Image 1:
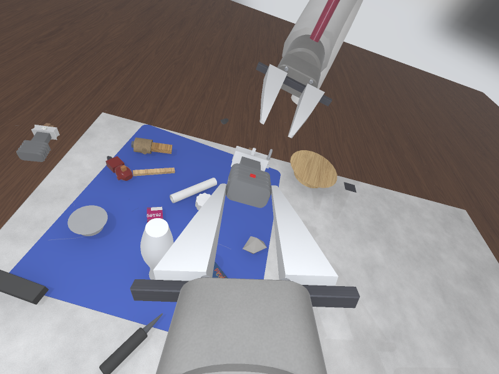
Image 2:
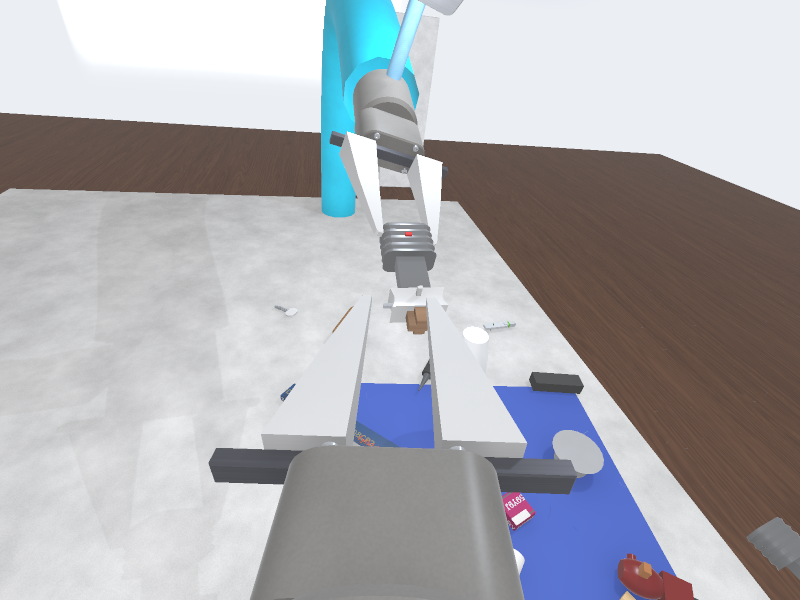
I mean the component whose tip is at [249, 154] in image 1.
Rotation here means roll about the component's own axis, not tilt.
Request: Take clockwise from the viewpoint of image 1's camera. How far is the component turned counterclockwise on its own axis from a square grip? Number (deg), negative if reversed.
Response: -16
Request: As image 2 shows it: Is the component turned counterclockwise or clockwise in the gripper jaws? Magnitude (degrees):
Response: 16° counterclockwise
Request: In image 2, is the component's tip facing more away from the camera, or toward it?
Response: Toward
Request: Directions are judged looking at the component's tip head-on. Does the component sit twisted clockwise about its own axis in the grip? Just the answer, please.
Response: No
